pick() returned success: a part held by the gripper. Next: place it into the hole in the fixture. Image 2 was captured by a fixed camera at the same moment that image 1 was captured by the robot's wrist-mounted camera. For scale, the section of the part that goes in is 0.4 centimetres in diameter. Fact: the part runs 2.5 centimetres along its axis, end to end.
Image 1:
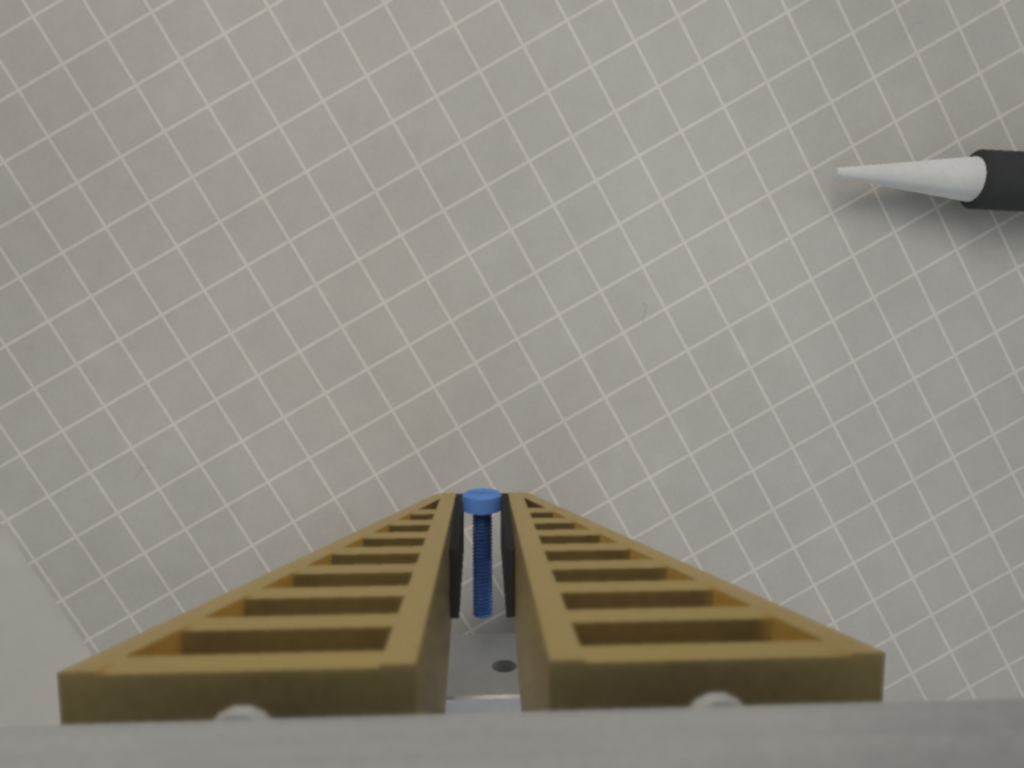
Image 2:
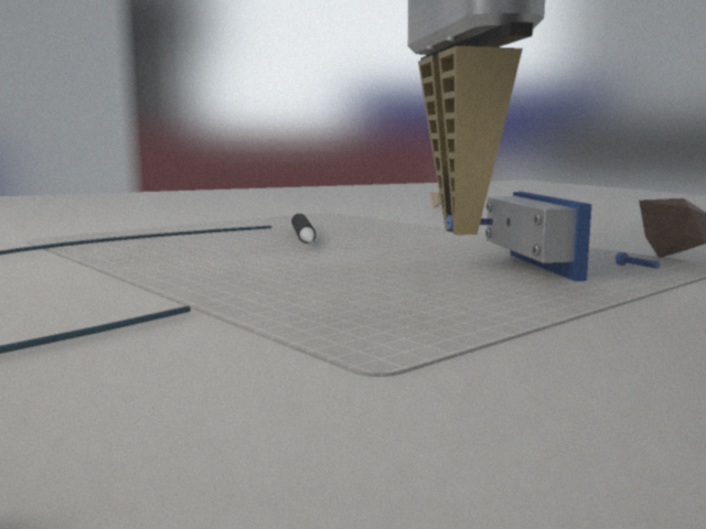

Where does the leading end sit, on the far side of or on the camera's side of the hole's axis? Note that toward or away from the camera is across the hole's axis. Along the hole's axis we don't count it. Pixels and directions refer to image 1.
camera's side

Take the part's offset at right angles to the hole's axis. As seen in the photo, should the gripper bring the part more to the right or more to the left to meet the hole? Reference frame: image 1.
It should bring it more to the right.

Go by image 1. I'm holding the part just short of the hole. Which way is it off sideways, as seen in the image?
Left.
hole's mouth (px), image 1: [504, 666]
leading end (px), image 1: [482, 614]
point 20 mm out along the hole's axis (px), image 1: [504, 570]
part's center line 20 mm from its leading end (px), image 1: [482, 516]
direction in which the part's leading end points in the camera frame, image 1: [0.00, 0.99, 0.11]
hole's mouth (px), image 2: [508, 222]
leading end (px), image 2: [491, 221]
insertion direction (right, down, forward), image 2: [0.98, -0.04, 0.19]
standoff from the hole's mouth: 11.4 mm
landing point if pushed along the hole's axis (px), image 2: [511, 221]
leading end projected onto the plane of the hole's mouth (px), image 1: [483, 669]
